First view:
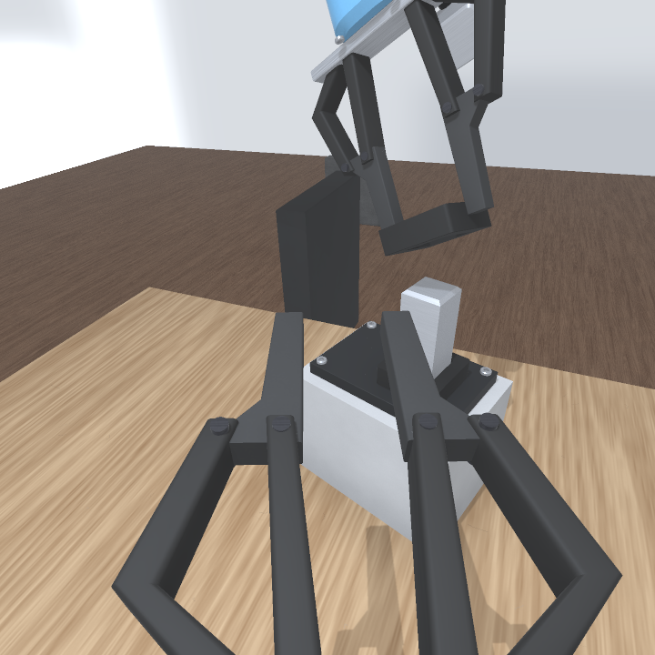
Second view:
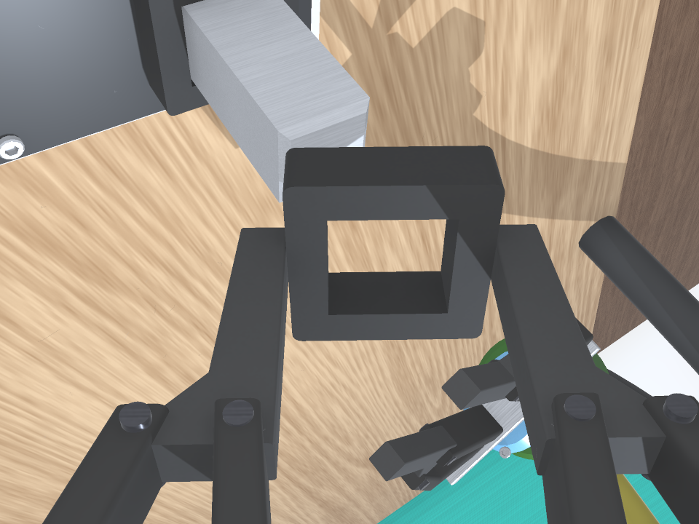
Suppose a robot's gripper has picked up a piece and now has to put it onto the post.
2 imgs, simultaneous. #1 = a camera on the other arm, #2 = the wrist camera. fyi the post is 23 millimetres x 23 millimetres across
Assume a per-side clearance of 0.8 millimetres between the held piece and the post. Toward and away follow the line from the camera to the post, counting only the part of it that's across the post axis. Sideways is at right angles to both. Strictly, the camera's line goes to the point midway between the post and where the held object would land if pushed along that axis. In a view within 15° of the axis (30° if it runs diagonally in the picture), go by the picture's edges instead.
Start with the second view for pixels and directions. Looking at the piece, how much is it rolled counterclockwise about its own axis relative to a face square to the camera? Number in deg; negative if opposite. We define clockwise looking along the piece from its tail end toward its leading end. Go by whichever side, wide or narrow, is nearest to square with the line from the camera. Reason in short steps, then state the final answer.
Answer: Across its leading end, its midline runs from [290, 229] to [482, 226]
Square to the camera, that would run from [291, 236] to [483, 218]
So it's rolled about 6° clockwise
Answer: -6

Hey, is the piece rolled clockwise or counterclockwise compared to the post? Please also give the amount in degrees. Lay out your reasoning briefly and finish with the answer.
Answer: Across its leading end, its midline runs from [290, 229] to [482, 226]
Matched to the post, that would run from [290, 229] to [482, 226]
So it's rolled about 0°
Answer: 0°

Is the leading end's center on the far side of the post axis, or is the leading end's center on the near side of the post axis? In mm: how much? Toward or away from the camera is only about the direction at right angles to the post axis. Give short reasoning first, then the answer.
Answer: The second view: leading end at [386, 227], post at [327, 157]
The first view: leading end at [438, 241], post at [432, 287]
Let g be the gap along the axis, d the offset away from the second view's camera, and s the offset to the right in the second view
s ≈ 0.5 mm
In the second view it looks 19.0 mm out along the axis: 0.8 g + 0.6 d = 19.0
In the first view it looks 23.5 mm out along the axis: 0.89 g - 0.46 d + 0.01 s = 23.5
Solving: g = 25.3 mm, d = -2.1 mm
Answer: 2.1 mm to the near side

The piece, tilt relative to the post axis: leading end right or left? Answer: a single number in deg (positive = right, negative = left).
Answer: 20

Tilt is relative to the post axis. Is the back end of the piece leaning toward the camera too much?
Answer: Yes
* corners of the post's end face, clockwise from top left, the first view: [406, 289], [425, 276], [457, 286], [439, 300]
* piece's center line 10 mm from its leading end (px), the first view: [433, 221]
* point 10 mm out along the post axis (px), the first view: [433, 270]
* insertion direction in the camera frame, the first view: [0.04, 0.83, 0.55]
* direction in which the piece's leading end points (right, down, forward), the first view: [0.27, 0.96, 0.05]
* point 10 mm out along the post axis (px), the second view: [350, 185]
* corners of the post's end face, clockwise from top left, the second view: [290, 140], [366, 112], [360, 172], [290, 199]
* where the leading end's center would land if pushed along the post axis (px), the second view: [325, 151]
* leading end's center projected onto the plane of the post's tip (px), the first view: [433, 286]

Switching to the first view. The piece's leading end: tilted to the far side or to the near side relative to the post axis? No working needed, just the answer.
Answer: near side

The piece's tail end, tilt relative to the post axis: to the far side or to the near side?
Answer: far side
